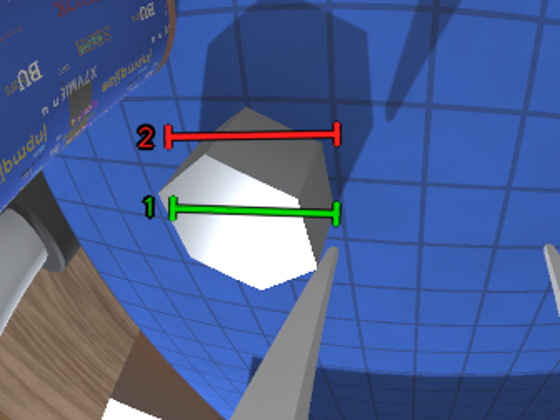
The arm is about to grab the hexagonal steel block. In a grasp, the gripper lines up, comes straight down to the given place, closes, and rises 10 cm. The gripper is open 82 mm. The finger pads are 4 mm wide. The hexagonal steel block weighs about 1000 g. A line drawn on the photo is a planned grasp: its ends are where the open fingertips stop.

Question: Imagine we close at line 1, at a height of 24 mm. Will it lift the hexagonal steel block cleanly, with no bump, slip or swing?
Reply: Yes
